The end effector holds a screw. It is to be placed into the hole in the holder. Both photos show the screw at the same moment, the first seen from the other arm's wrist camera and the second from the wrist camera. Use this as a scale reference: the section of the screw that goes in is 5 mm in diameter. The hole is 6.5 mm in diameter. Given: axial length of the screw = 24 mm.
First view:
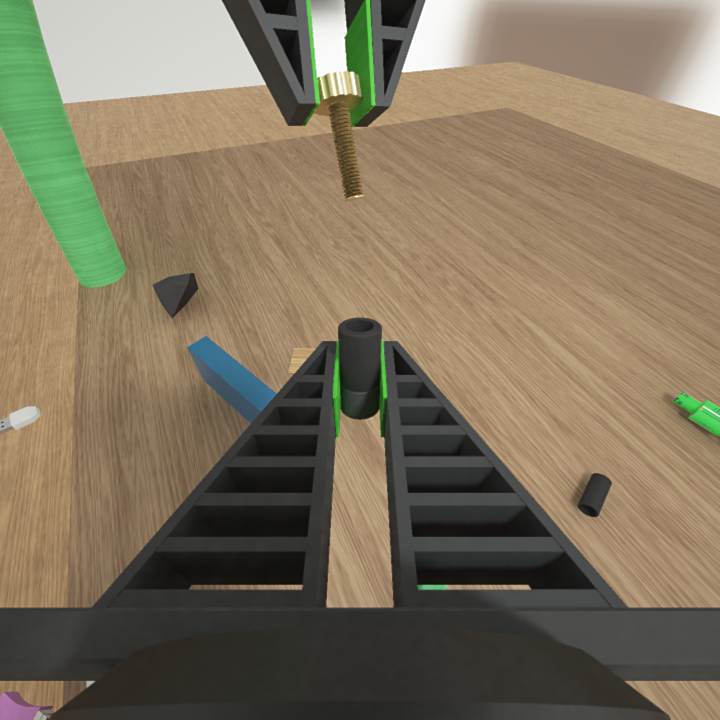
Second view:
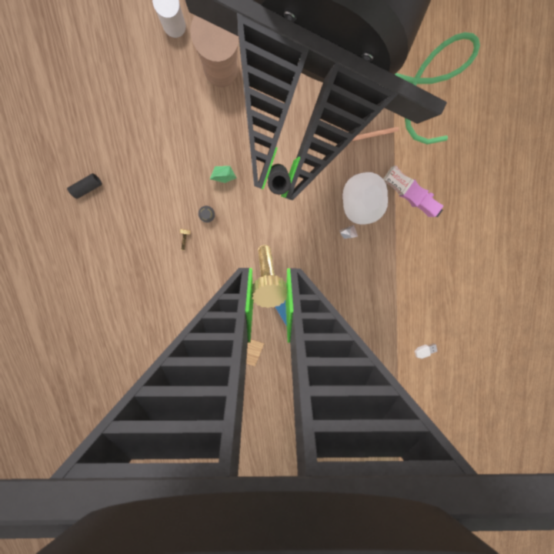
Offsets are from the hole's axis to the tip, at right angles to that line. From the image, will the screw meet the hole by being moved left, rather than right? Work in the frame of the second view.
No

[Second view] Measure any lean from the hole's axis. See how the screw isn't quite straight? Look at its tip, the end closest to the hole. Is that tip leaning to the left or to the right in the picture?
Left

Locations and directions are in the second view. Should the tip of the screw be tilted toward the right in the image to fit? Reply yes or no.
yes

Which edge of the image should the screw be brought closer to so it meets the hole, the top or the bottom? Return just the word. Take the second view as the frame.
top

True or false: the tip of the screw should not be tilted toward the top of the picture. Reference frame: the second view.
True
